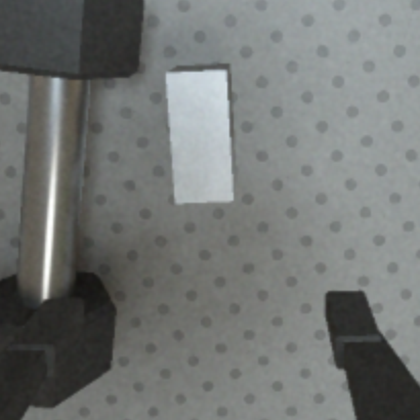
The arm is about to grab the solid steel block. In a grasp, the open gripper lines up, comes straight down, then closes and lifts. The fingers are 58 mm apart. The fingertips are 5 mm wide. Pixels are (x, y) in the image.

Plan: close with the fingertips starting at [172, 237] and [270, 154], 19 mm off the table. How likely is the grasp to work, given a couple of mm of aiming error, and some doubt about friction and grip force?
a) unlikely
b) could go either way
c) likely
a
